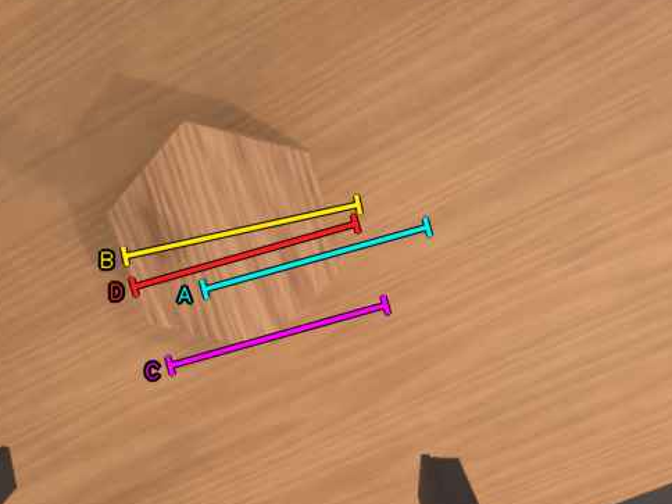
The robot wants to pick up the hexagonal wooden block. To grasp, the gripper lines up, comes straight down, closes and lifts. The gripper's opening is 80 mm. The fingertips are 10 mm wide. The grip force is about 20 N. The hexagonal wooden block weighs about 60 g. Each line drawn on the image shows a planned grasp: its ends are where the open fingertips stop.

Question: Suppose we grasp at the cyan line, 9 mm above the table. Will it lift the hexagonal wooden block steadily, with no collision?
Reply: No.
